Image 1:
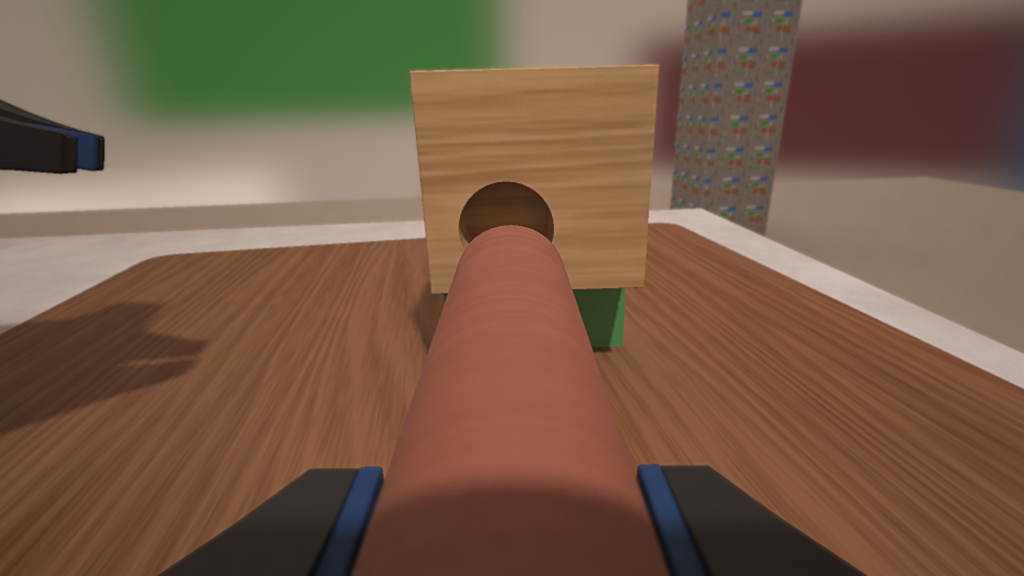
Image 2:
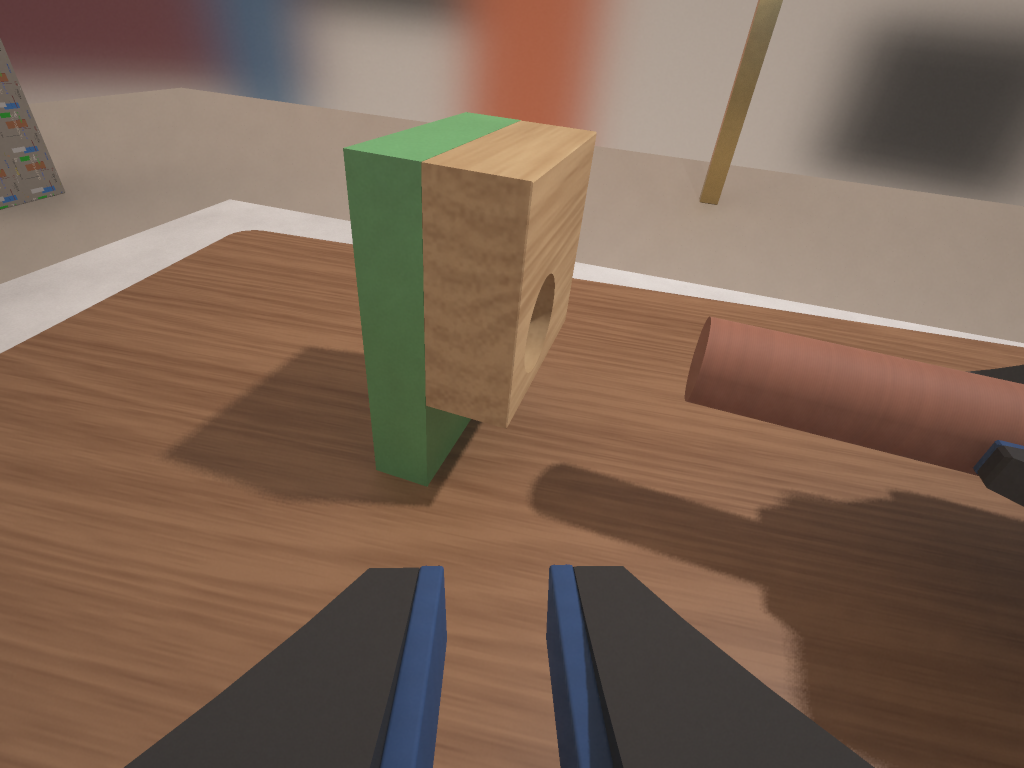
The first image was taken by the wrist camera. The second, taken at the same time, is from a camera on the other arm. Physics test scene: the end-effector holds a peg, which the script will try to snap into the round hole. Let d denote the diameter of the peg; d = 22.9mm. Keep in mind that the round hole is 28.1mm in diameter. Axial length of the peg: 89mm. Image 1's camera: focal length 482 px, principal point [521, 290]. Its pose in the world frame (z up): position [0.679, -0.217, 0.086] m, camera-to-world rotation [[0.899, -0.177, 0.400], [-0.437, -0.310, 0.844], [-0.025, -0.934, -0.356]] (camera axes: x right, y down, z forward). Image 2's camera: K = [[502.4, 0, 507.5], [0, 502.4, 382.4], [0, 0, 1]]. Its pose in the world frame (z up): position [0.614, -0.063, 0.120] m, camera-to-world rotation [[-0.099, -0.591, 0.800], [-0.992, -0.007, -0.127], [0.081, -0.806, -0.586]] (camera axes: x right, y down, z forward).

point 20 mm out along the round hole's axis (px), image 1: [505, 248]
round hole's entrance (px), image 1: [506, 229]
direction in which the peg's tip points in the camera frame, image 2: [-0.94, -0.25, 0.22]
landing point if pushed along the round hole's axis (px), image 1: [510, 230]
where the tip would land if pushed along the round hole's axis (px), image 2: [541, 322]
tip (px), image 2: [697, 359]
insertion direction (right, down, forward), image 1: [-0.02, -0.36, 0.93]
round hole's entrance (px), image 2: [540, 324]
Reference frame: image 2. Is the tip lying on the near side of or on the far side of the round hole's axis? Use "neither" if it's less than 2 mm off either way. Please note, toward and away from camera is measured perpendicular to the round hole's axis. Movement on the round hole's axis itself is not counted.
neither
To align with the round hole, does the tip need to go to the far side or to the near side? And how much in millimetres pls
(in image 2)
1 mm to the near side
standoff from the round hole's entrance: 43 mm
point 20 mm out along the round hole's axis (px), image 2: [611, 341]
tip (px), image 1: [510, 278]
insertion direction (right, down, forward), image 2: [-0.94, -0.25, 0.22]
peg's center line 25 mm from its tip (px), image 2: [799, 383]
